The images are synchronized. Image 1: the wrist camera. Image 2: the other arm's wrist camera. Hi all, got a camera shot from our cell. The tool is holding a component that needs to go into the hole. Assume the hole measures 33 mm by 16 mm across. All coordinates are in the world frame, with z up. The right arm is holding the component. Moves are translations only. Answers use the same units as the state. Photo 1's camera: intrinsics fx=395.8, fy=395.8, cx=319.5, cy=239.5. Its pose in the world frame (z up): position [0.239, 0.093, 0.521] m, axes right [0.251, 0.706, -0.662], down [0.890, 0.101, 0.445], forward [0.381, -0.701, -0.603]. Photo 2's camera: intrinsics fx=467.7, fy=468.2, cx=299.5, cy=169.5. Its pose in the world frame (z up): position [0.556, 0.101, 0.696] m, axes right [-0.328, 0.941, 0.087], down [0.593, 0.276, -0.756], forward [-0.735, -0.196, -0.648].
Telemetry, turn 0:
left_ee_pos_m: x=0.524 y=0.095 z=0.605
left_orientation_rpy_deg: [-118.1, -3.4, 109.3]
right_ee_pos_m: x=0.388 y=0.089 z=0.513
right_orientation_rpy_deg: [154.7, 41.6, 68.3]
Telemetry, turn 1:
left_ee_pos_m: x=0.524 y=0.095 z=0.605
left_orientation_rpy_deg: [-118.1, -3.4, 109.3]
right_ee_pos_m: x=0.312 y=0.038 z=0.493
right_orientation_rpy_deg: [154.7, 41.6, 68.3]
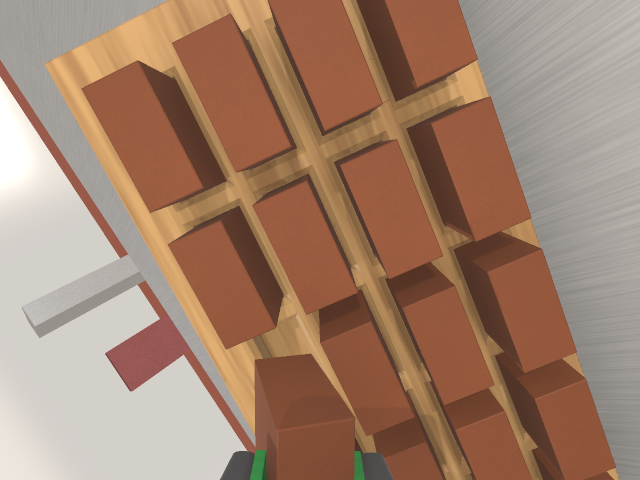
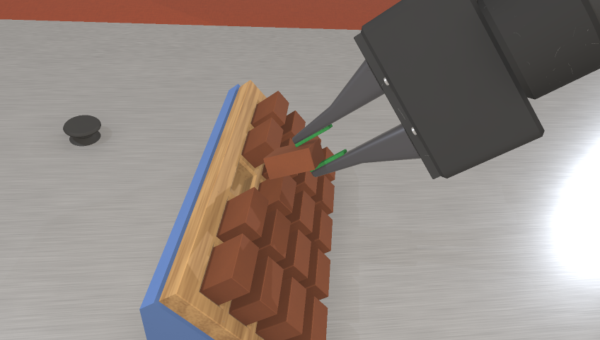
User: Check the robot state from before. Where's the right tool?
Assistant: x=0.312 y=0.038 z=0.493
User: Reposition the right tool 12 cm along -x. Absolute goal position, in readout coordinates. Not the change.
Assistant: x=0.192 y=0.038 z=0.493
